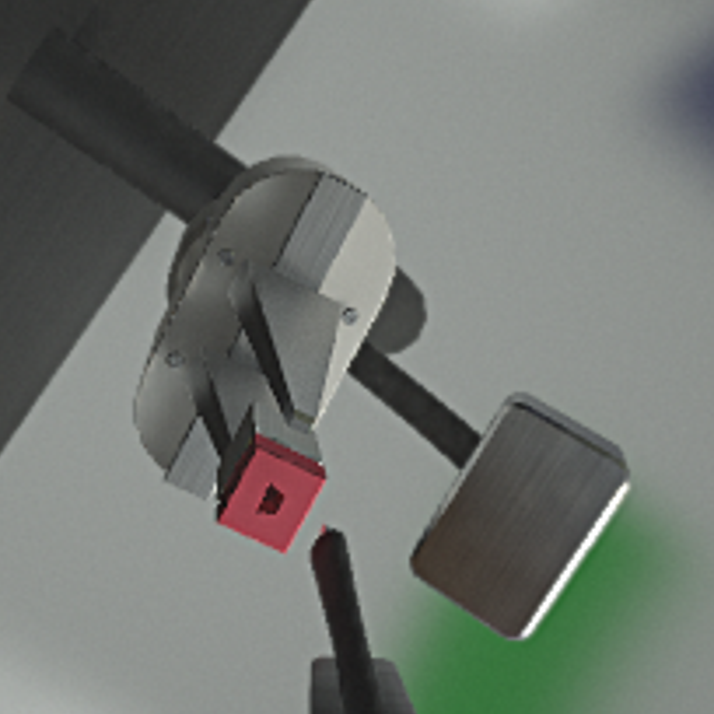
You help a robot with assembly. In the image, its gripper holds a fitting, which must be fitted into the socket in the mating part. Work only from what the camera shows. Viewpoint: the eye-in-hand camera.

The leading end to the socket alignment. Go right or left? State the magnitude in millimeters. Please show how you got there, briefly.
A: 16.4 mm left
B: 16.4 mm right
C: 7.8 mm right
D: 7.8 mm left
Leading end at (324, 536), socket at (271, 501)
Gap along the axis ≈ 5.3 mm
Pushed straight in, it lands at (321, 520)
Its miss has a component of 46.2 px right
Scale that way ≈ 5.92 px/mm
Offset = 46.2 / 5.92 = 7.8 mm
Final answer: D
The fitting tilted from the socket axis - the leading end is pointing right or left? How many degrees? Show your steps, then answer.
Leading end at (324, 536)
30 mm back along its center line: (351, 652)
If it were straight, that would be at (351, 653)
The difference has a component of 0.2 px right
At about 7.81 px/mm, that's 0.2 / 7.81 = 0.0 mm
Its rear end leans asin(0.0 / 30) = 0° that way
Final answer: 0°
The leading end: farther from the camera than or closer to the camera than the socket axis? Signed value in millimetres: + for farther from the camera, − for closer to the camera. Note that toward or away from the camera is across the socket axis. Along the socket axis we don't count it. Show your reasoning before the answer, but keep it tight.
Leading end at (324, 536), socket at (271, 501)
Gap along the axis ≈ 5.3 mm
Pushed straight in, it lands at (321, 520)
Its miss has a component of 26.4 px farther from the camera
Scale that way ≈ 5.49 px/mm
Offset = 26.4 / 5.49 = 4.8 mm
Final answer: 4.8
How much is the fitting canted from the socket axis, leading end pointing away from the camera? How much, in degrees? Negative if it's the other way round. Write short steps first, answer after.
If it were straight, the fitting would be seen about 29° from end-on
It's seen about 29° from end-on
Its rear end leans 29 - 29 = 0°
Final answer: 0
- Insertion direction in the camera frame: [0.03, -0.19, 0.98]
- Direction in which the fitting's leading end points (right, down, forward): [0.03, -0.19, 0.98]
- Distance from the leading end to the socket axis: 9.2 mm
